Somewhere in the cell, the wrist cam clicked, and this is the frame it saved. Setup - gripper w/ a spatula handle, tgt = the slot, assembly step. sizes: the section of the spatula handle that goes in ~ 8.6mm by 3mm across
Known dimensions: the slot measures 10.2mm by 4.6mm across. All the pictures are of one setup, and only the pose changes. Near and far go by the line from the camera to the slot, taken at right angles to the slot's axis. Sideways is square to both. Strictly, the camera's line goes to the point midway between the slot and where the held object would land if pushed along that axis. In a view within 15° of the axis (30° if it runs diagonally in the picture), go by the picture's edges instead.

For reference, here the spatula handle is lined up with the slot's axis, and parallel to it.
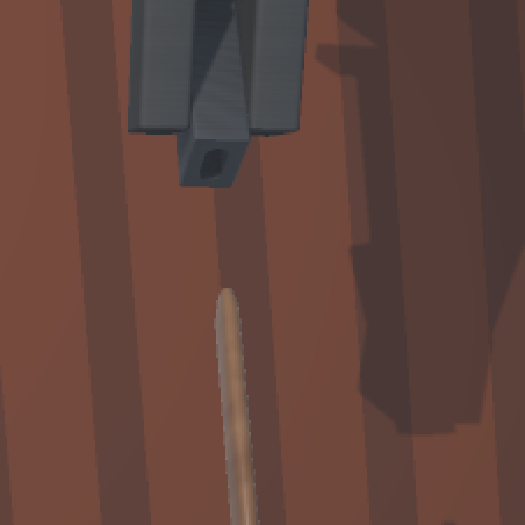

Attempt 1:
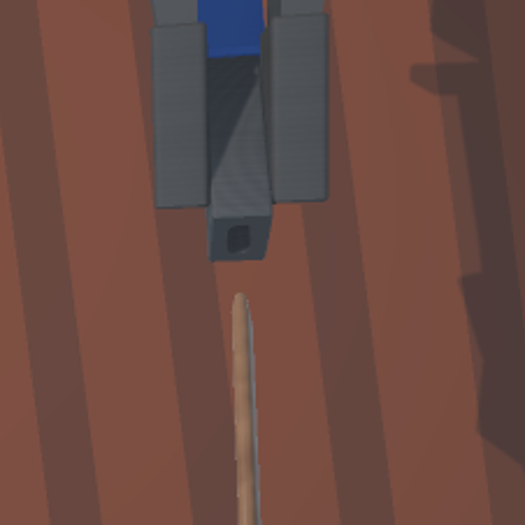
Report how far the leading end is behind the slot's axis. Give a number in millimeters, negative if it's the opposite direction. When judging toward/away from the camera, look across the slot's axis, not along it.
3.3

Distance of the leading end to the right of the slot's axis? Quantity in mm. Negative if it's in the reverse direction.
-0.4
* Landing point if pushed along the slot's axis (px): (238, 248)
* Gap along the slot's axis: 10.6 mm

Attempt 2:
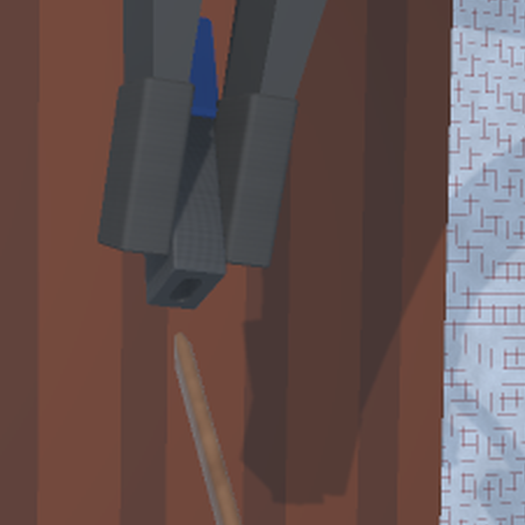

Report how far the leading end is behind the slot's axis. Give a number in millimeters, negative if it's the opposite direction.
4.1

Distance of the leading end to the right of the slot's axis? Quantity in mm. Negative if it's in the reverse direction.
-1.9
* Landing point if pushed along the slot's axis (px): (176, 300)
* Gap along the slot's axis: 9.1 mm

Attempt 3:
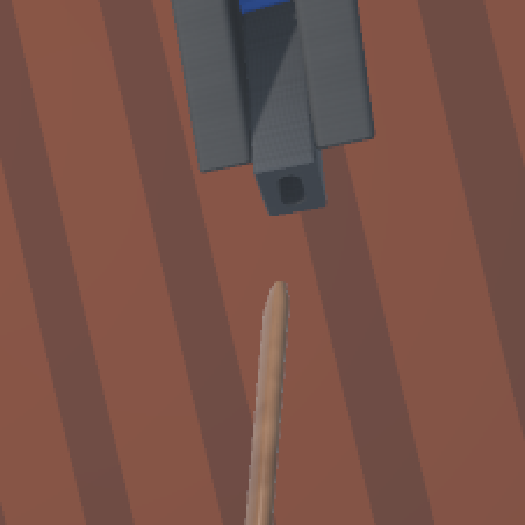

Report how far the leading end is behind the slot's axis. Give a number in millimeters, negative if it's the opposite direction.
0.5

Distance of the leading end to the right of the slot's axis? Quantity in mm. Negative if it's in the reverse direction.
-3.6
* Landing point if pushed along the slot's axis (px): (270, 195)
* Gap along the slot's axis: 18.8 mm

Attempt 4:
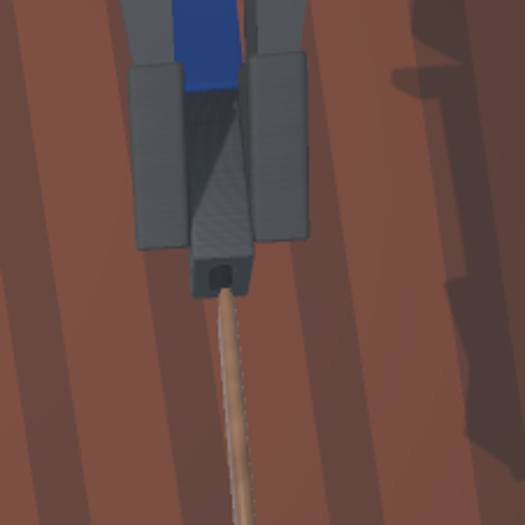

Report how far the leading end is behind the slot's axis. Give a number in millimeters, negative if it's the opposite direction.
0.0

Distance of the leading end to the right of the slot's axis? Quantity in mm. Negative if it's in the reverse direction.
0.3
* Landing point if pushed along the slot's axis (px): (223, 278)
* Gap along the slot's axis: 3.3 mm

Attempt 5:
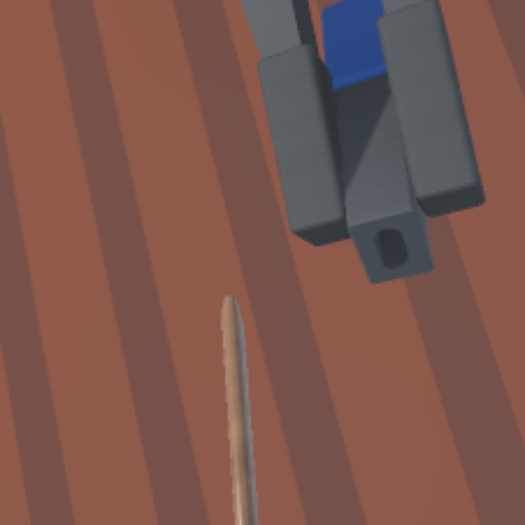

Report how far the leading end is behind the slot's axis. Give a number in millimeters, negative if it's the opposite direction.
8.7

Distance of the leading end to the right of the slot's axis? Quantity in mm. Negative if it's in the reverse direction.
-27.5
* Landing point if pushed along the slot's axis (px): (231, 293)
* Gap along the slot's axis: 2.2 mm

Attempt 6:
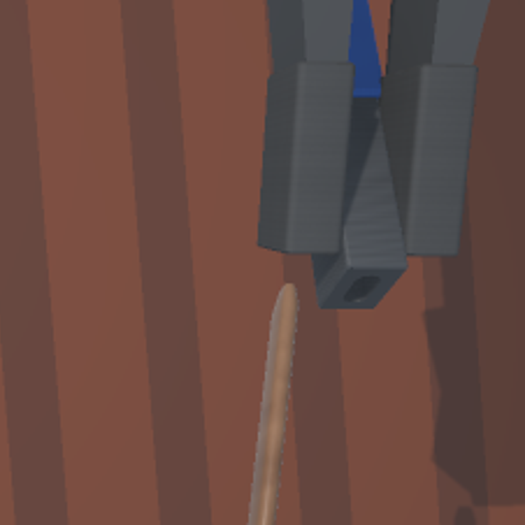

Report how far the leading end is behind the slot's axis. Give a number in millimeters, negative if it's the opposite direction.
-6.2

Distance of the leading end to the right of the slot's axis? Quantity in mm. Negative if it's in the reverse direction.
-12.4
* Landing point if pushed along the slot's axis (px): (286, 284)
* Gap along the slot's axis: 0.9 mm

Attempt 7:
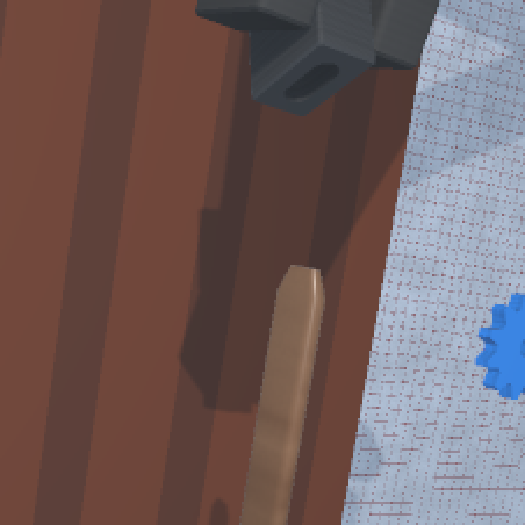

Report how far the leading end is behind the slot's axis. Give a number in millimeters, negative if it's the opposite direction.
2.6

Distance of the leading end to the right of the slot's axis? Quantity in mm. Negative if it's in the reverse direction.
-2.5
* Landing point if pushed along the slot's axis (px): (295, 95)
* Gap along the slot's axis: 29.6 mm
